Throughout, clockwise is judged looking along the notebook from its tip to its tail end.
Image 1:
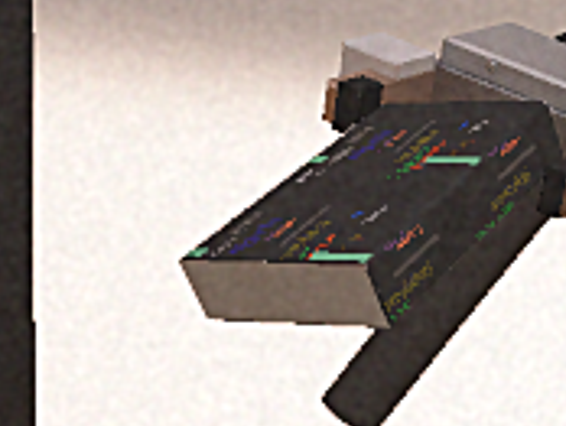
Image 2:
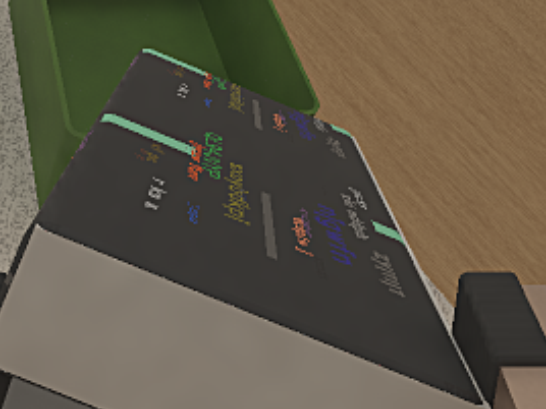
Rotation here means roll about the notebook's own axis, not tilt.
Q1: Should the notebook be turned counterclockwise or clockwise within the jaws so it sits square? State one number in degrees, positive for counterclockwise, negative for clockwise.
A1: -23.0
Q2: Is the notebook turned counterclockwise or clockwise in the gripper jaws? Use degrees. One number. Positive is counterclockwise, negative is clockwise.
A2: 23.0
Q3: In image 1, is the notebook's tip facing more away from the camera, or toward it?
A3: toward
